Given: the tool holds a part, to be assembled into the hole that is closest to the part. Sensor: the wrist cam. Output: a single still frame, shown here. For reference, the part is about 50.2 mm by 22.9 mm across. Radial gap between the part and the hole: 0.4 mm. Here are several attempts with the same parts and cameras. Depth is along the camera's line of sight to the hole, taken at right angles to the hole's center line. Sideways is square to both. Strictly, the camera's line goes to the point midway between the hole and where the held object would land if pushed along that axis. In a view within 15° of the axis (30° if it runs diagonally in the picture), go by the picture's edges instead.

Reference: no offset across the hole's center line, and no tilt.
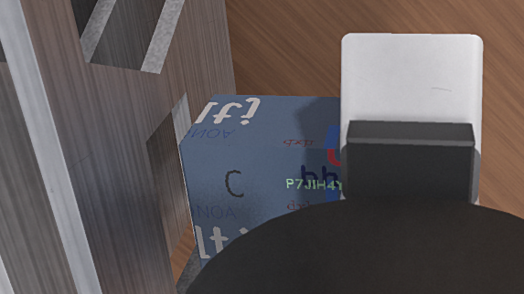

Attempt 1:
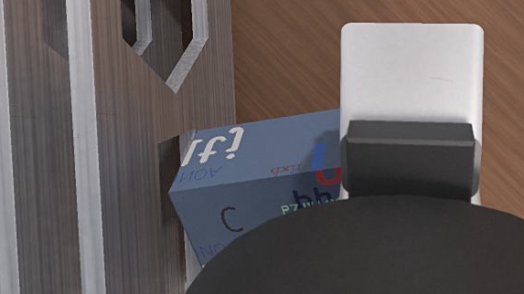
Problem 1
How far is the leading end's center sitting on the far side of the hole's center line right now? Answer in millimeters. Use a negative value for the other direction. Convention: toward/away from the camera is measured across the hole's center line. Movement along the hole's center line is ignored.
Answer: -3.9

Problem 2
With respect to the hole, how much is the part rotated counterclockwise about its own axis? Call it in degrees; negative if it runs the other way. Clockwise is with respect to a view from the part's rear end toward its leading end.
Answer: 26
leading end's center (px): x=213, y=237
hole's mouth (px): x=183, y=231
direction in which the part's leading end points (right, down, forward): [-0.98, 0.16, 0.10]

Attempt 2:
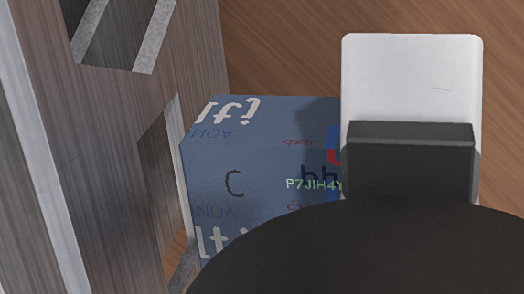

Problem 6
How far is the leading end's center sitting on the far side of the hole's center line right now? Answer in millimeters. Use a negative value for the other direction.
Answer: -0.3

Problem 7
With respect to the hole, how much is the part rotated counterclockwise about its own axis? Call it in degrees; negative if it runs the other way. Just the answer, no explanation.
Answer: 0
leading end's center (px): x=209, y=202
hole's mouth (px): x=175, y=201
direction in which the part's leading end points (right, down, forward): [-1.00, -0.01, 0.10]

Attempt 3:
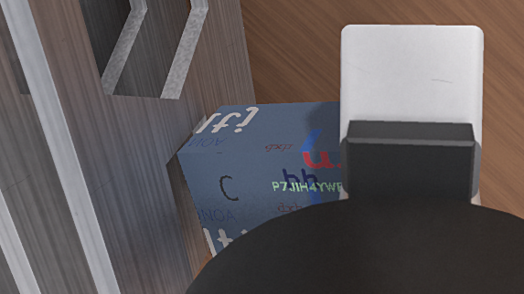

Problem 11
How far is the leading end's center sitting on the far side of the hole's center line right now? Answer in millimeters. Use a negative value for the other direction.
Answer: 2.3

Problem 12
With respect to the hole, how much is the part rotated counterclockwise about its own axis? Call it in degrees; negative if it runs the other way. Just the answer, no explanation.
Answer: 0
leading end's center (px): x=223, y=207
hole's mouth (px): x=205, y=219
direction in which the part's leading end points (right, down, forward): [-0.95, 0.06, 0.29]

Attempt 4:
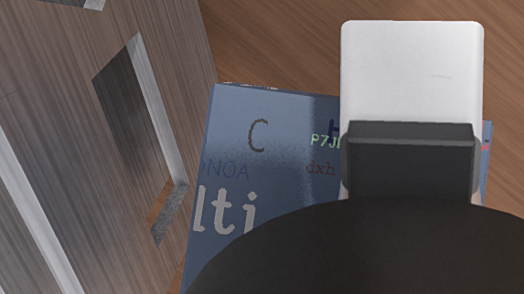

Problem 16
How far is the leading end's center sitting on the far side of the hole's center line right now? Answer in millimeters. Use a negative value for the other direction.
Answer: -3.6

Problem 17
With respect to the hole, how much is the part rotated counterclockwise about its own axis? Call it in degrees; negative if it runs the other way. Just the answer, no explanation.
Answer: -31
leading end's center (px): x=204, y=186
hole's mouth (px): x=148, y=141
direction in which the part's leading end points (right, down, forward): [-0.99, -0.14, -0.07]

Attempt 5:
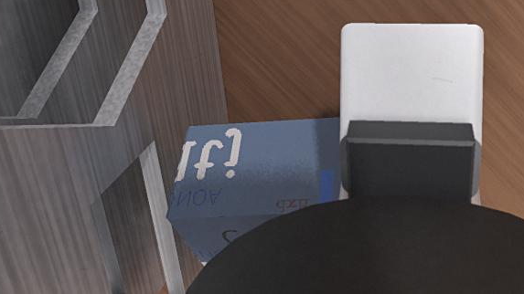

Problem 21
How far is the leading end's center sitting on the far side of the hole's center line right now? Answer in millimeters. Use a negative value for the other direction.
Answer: 11.9

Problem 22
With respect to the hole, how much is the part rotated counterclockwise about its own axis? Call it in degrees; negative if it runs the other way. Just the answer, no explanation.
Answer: 25
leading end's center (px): x=209, y=220
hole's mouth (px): x=145, y=263
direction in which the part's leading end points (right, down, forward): [-1.00, 0.07, 0.07]

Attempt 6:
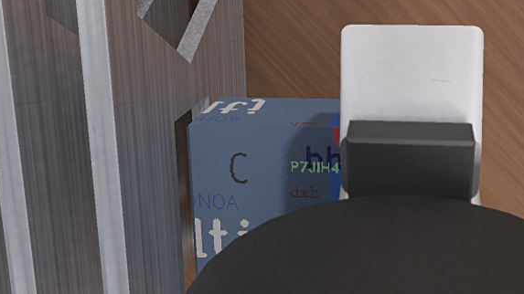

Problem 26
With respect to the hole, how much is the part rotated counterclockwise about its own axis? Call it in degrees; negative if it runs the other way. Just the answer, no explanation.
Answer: 0
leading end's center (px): x=207, y=205
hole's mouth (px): x=198, y=204
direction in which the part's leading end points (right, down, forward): [-1.00, -0.01, 0.06]

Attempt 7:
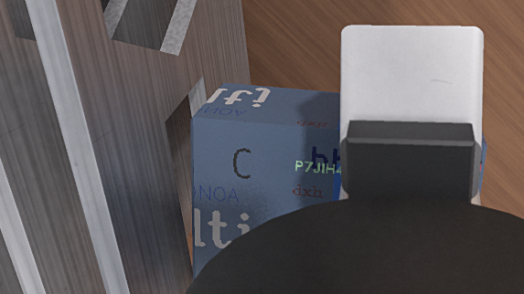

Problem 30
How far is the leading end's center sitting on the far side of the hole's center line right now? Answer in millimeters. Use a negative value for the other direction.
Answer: -4.4

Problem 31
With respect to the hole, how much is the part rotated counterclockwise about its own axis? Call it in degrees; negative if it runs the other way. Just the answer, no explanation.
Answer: -8
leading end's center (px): x=206, y=192
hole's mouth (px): x=200, y=183
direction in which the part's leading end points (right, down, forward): [-1.00, -0.08, 0.04]
